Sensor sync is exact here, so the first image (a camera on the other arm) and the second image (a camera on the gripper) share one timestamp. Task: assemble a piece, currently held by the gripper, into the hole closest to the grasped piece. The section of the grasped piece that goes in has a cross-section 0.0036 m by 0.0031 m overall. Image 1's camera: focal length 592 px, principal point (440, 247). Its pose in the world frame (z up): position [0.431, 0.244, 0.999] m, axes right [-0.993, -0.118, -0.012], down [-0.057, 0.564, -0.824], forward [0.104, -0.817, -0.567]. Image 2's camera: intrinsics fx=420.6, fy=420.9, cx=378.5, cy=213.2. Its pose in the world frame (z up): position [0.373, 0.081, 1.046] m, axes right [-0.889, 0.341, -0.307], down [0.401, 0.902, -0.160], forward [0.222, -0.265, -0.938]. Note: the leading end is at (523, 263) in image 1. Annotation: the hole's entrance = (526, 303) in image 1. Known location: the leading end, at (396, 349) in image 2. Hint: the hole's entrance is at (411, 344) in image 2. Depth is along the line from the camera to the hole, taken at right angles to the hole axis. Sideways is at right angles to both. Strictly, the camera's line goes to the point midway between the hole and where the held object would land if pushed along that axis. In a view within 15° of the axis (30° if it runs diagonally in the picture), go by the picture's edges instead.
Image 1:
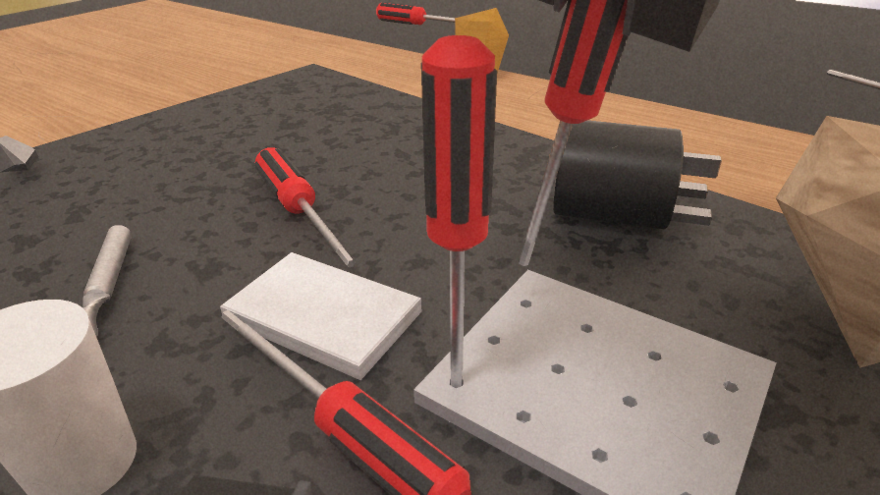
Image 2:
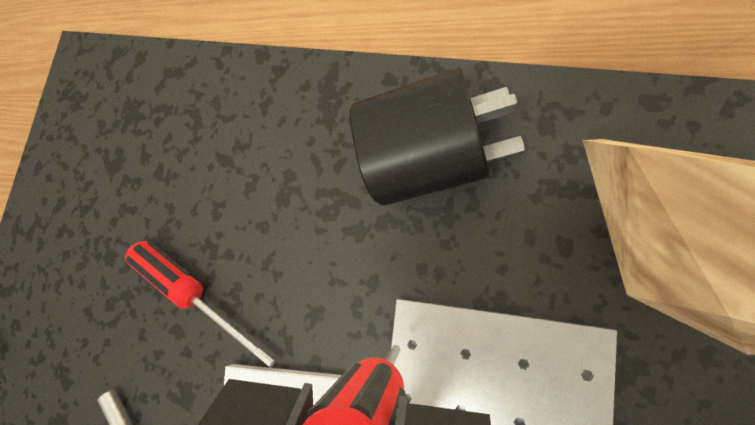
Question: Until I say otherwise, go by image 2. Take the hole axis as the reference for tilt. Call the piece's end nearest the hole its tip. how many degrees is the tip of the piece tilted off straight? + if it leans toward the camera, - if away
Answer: -8°

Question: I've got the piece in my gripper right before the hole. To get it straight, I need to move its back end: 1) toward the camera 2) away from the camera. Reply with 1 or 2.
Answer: 2

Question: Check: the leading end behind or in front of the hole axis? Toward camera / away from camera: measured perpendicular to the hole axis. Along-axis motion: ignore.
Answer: Behind

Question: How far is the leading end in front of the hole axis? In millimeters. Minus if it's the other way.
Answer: -2

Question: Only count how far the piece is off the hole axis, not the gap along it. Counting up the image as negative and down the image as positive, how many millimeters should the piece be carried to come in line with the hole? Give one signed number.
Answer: +2 mm

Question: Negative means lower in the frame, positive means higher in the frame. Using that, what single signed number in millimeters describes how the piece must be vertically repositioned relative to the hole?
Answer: -2 mm

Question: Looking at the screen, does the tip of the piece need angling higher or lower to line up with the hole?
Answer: Lower

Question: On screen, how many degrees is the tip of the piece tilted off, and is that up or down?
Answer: 6°, up
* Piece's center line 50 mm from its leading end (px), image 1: (565, 126)
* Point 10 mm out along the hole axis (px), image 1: (528, 280)
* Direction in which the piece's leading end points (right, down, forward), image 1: [-0.14, 0.75, 0.64]
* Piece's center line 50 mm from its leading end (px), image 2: (378, 381)
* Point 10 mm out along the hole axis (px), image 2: (405, 348)
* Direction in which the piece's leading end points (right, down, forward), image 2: [0.13, 0.14, 0.98]
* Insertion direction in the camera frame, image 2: [0.31, 0.16, 0.94]
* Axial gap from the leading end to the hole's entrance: 16 mm
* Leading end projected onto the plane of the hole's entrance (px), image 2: (406, 343)
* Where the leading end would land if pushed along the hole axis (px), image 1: (520, 300)
